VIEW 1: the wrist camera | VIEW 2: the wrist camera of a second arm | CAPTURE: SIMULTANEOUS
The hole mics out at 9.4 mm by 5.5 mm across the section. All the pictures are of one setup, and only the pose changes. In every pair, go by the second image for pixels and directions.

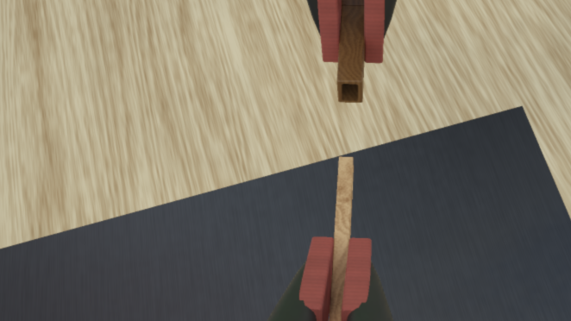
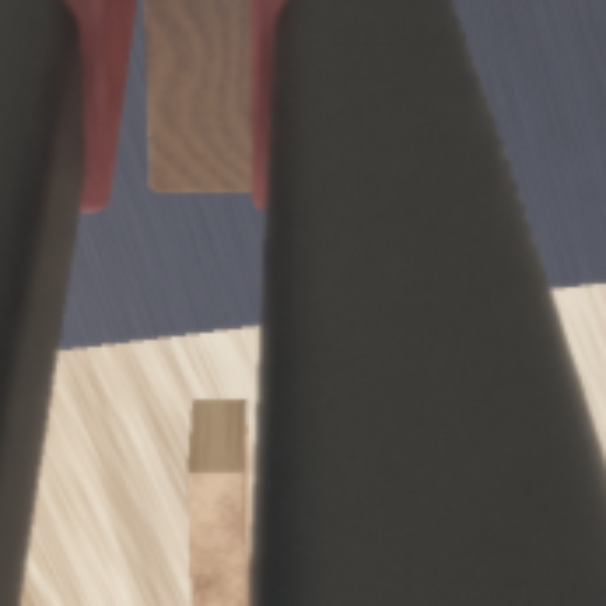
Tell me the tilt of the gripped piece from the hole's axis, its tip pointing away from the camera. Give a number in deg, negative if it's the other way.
0
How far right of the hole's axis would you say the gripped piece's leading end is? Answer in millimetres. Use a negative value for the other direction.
0.0
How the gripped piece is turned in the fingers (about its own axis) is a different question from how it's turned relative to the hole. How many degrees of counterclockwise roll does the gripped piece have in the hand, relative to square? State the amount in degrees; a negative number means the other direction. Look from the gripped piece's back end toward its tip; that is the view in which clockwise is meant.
0
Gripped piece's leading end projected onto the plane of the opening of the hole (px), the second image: (211, 145)

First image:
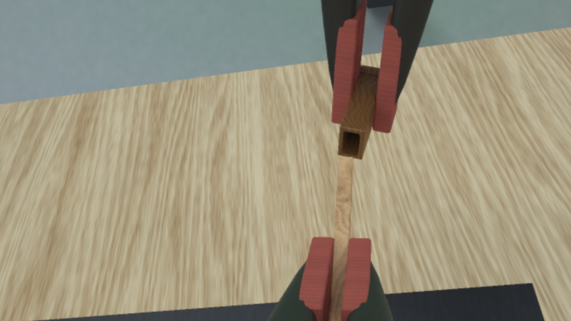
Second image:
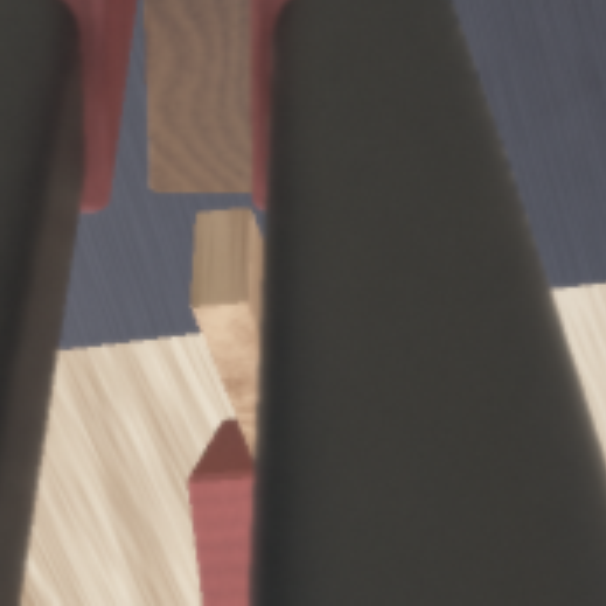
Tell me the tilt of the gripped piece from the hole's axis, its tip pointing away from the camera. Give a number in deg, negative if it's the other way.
-19
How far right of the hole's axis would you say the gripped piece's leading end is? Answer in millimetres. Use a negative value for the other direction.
0.6
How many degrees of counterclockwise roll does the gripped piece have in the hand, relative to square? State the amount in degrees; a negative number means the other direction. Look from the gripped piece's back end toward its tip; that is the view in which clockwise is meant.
0
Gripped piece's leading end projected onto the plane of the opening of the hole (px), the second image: (219, 146)

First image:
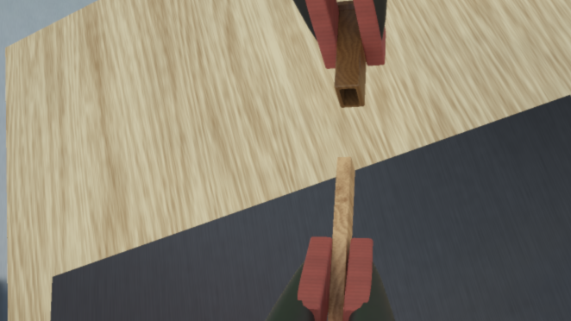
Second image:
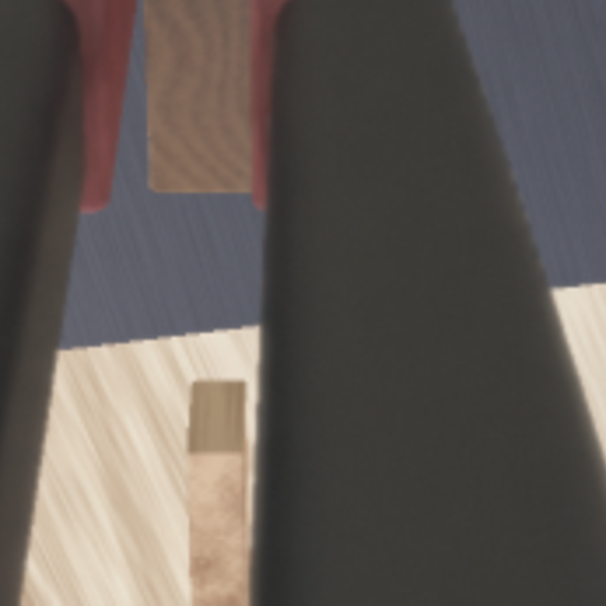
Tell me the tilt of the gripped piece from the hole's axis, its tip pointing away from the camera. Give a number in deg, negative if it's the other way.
0
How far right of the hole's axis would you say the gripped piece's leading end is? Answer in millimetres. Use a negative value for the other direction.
0.0
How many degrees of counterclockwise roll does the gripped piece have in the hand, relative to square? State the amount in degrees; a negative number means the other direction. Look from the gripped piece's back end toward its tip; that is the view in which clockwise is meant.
8
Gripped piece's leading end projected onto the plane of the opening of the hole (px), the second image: (211, 145)

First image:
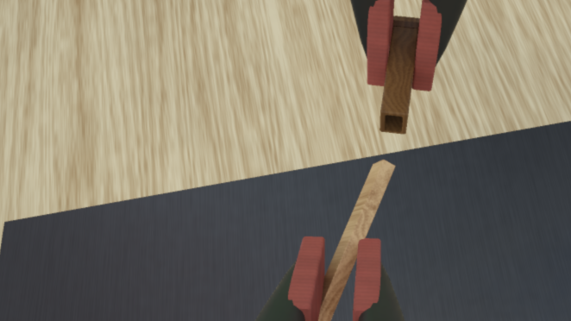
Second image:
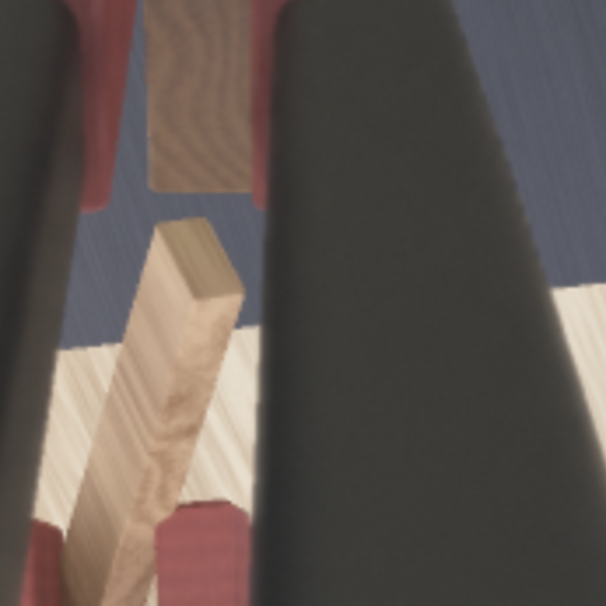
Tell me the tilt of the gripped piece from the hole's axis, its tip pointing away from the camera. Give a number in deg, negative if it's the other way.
-6
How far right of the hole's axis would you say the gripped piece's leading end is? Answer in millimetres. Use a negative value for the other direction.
-1.0
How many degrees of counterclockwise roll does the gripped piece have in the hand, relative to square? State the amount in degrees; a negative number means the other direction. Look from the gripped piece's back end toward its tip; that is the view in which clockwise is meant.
-25
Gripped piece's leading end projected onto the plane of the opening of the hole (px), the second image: (197, 118)
